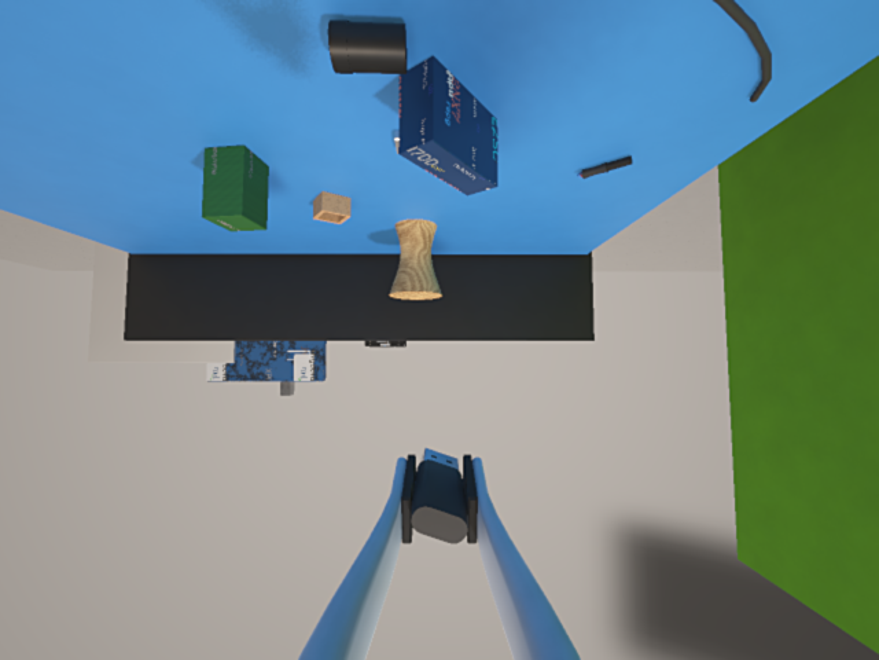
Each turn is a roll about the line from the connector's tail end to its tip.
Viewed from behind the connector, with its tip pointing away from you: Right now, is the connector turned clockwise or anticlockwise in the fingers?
clockwise
